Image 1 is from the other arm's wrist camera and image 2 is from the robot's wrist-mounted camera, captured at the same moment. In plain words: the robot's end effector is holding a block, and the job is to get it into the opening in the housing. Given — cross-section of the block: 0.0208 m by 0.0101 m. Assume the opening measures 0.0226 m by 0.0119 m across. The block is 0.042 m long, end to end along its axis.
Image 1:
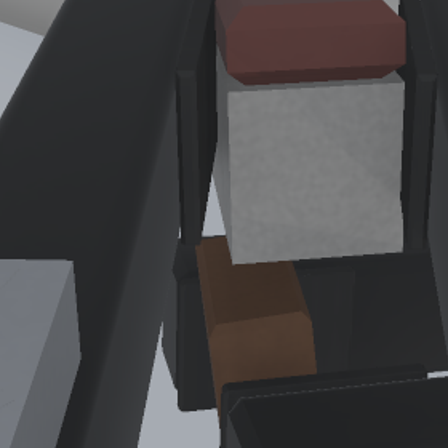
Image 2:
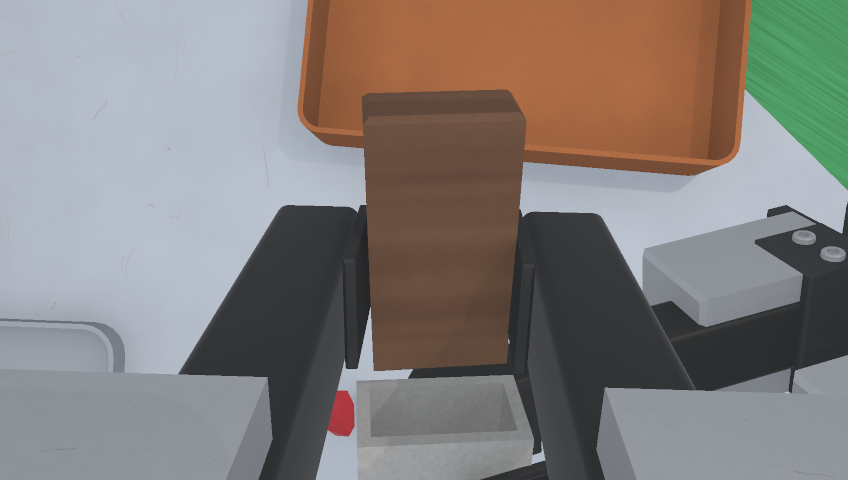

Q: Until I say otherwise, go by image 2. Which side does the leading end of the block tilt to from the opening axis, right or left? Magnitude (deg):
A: 0.8° right

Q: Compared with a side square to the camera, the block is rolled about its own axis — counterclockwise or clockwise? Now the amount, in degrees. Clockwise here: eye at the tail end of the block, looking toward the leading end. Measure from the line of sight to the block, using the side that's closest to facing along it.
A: 6.7° counterclockwise

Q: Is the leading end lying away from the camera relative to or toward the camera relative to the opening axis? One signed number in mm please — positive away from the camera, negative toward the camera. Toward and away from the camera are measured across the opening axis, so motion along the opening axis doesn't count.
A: 5.2

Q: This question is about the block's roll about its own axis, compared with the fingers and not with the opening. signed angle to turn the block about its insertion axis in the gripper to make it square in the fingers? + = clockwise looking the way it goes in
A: +7.0°

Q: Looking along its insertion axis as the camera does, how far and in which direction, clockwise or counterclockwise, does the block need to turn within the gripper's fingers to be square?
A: It needs to turn 7.0° clockwise in the fingers.

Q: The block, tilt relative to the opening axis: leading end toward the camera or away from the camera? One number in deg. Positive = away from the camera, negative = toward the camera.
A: 5.1

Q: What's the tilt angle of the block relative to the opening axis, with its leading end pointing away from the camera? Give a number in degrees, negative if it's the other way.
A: 5.1
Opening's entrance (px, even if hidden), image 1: x=297, y=203
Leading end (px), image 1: x=248, y=272
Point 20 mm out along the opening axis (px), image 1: x=299, y=374
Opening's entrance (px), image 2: x=440, y=408
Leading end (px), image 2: x=437, y=350
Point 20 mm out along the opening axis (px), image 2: x=445, y=301
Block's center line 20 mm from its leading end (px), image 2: x=438, y=244
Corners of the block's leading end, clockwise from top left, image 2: x=377, y=336, x=491, y=330, x=500, y=364, x=378, y=371
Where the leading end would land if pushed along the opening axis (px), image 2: x=435, y=387
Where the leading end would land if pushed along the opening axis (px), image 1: x=246, y=206

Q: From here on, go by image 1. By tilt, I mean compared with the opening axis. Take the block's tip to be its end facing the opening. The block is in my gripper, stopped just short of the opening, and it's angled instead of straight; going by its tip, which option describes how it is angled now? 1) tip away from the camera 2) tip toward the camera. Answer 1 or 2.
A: 2

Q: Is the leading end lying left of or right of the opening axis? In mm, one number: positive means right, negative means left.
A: -5.3
